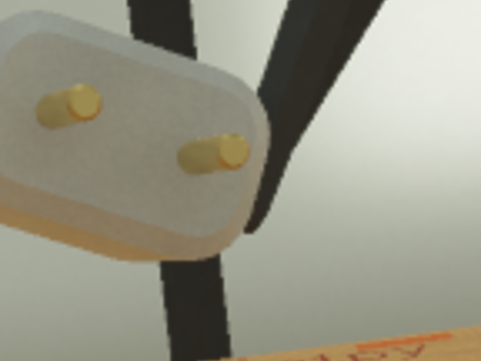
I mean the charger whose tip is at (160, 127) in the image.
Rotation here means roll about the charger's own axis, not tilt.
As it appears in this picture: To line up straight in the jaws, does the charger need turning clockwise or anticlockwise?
clockwise

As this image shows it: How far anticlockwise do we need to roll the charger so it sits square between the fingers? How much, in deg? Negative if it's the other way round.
-5
